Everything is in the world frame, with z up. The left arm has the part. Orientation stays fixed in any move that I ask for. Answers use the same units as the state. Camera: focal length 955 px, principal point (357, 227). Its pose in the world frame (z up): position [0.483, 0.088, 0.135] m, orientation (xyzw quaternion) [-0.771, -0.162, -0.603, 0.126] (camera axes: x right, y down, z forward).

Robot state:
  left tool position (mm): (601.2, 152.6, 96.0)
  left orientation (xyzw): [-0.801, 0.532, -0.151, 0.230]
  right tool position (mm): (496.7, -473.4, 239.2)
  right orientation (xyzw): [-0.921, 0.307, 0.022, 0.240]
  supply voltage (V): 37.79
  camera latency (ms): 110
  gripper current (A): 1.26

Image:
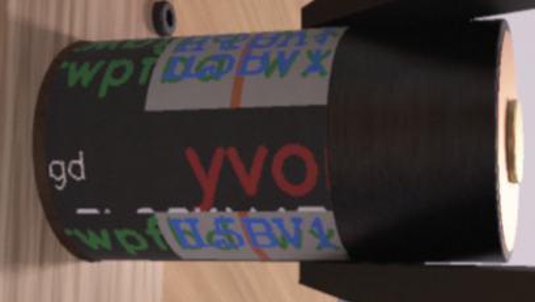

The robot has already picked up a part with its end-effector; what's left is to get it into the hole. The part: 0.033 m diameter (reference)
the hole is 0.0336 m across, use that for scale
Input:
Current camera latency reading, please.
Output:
110 ms
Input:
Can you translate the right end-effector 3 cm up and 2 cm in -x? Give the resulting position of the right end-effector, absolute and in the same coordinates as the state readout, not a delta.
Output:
(476.7, -473.4, 269.2)
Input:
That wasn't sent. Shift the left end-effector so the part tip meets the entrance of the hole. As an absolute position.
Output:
(601.3, 152.6, 94.6)
